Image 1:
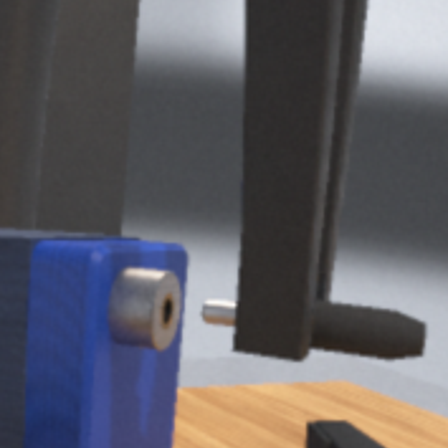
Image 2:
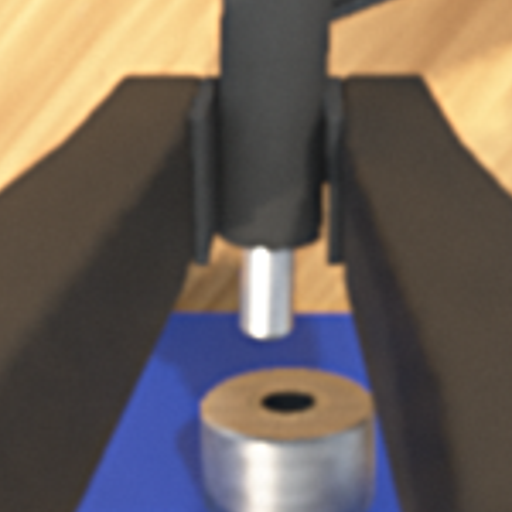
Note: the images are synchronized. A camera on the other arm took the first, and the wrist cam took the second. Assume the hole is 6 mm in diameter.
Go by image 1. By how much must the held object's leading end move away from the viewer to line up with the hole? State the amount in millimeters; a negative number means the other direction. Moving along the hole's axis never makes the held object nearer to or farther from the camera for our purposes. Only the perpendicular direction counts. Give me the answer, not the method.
-2.0

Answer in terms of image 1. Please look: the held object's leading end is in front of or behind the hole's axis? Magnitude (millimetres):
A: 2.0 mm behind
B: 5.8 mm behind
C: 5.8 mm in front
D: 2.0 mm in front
A

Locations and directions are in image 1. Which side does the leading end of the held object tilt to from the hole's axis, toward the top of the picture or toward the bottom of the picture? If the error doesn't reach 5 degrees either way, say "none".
none

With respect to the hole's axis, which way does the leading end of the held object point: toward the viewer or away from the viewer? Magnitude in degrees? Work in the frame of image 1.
Away, 3 degrees

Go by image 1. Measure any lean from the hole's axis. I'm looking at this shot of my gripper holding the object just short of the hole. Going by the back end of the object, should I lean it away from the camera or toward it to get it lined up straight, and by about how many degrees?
Away from the camera, 3°
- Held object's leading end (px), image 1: (204, 311)
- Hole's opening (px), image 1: (167, 311)
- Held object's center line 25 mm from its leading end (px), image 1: (311, 324)
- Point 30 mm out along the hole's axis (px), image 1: (295, 328)
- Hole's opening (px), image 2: (288, 402)
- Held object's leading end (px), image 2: (266, 332)
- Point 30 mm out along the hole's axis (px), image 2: (285, 128)
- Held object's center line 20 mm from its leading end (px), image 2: (271, 148)
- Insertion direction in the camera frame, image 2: [0.00, 0.96, 0.28]
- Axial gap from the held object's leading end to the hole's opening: 8.3 mm
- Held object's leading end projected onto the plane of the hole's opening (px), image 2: (267, 405)
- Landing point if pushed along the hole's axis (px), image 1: (170, 307)
